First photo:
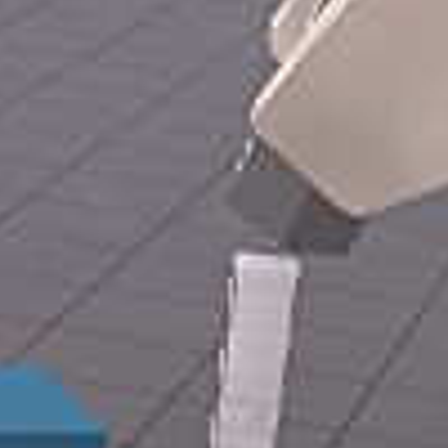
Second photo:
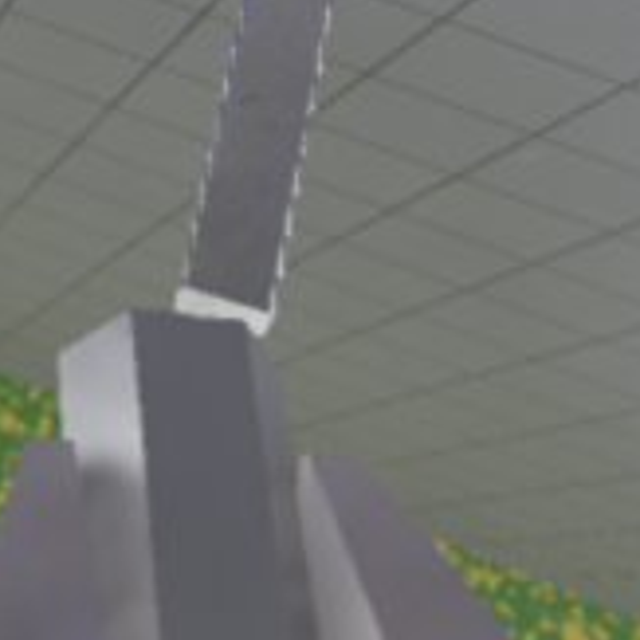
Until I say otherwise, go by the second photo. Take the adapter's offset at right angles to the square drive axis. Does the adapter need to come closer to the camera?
No.

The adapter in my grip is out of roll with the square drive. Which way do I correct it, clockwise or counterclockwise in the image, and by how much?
Clockwise, by 24°.

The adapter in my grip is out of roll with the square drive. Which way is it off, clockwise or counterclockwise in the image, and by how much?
Counterclockwise, by 24°.

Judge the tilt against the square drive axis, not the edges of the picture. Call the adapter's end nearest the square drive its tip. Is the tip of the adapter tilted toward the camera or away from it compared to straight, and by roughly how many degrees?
Away from the camera, 16°

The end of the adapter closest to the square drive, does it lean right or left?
It leans left.

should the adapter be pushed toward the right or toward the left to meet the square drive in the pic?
toward the right

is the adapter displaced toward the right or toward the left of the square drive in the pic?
toward the left
